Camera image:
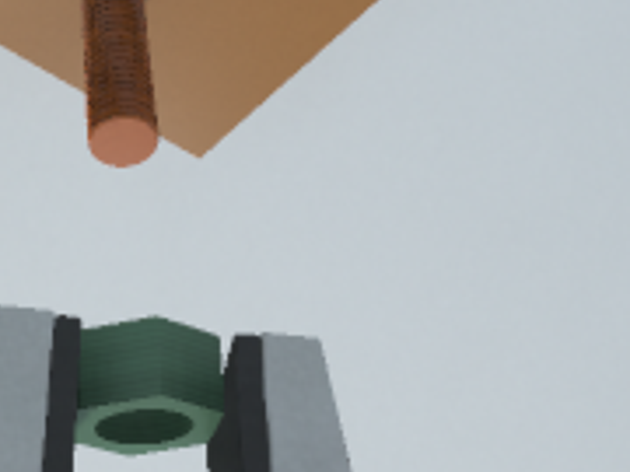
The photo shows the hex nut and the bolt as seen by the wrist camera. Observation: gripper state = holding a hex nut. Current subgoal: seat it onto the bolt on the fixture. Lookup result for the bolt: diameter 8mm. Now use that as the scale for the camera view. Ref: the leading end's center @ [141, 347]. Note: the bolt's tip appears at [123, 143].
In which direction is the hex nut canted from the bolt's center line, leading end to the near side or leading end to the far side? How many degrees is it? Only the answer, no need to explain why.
near side, 15 degrees
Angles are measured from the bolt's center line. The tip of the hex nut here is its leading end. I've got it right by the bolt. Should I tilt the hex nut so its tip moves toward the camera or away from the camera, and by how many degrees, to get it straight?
Tip away from the camera, 15°
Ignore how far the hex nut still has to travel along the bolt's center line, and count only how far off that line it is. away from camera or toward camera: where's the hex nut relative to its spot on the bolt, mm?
toward camera, 2 mm
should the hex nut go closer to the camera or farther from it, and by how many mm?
farther from the camera, 2 mm
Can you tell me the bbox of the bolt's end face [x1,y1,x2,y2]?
[88, 117, 158, 168]
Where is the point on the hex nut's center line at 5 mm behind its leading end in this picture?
[143, 405]
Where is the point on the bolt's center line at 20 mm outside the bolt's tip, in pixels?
[135, 297]
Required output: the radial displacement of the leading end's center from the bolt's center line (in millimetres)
2 mm
